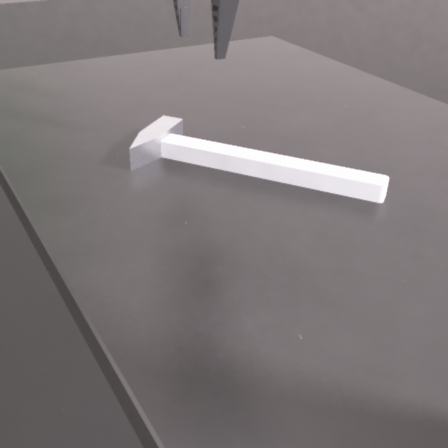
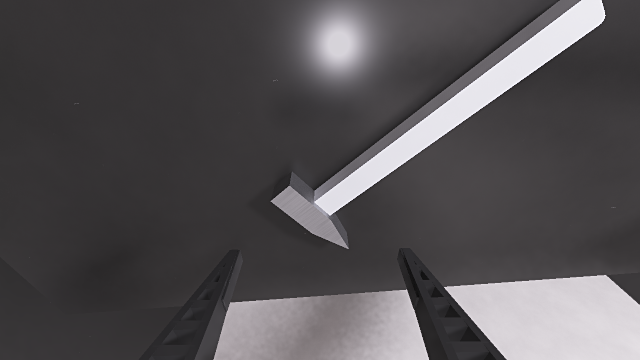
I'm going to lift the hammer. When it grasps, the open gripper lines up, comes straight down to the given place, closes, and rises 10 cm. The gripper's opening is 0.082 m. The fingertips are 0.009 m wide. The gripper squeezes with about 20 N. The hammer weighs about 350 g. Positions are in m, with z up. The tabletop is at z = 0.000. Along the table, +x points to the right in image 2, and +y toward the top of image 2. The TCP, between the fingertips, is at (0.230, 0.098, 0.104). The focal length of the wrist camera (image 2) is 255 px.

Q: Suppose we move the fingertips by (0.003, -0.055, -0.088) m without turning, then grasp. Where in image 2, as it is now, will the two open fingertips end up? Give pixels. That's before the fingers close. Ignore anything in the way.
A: (278, 222) and (366, 221)

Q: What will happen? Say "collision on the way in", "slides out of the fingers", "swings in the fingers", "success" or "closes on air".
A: success
